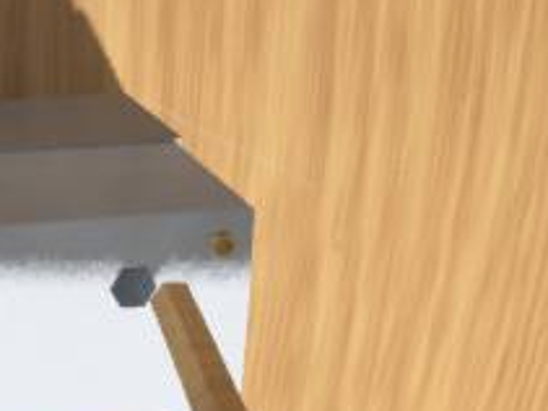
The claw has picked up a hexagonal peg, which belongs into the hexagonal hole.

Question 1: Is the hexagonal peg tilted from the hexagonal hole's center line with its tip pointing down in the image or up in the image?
Up
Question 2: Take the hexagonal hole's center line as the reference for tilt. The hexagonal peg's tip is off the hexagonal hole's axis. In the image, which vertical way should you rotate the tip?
Down
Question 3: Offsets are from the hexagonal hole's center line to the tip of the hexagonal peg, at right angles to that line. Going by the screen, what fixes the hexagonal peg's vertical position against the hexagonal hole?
Bring it lower
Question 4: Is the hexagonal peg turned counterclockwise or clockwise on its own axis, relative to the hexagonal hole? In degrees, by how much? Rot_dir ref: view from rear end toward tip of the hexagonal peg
4° clockwise
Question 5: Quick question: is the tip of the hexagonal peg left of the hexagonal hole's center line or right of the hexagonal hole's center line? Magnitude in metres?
0.0040 m right
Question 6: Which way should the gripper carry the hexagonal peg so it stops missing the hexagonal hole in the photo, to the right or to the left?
It should carry it to the left.
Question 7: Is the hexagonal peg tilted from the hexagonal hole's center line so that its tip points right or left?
Right
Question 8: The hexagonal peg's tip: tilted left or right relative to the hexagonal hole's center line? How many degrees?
4° right
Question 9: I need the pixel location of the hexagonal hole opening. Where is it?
(133, 287)
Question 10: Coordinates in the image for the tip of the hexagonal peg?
(172, 299)
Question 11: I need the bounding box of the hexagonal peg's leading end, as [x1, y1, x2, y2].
[150, 280, 193, 318]
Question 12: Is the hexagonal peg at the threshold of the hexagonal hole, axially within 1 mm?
No
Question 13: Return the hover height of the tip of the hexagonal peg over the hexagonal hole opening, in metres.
0.0083
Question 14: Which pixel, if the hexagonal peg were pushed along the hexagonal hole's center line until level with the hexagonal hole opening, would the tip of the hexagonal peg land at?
(157, 279)
